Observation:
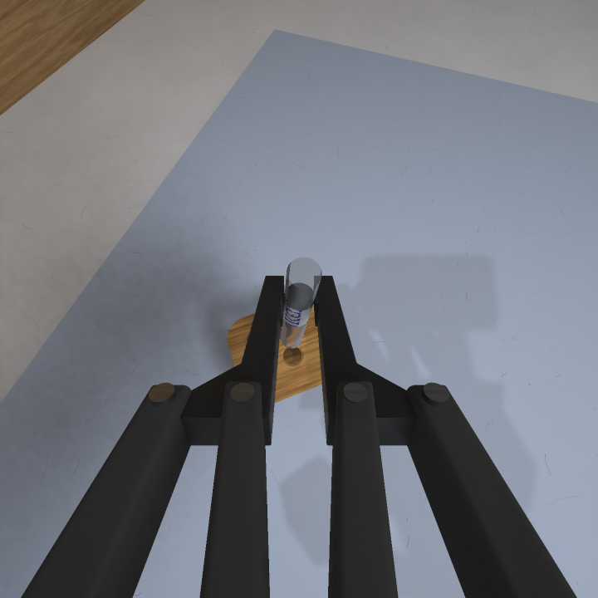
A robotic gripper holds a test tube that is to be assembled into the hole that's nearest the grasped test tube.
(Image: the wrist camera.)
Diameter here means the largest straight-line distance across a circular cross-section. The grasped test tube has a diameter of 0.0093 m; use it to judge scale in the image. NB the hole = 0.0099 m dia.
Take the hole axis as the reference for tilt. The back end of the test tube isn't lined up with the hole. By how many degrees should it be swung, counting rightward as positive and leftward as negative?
-4.5°
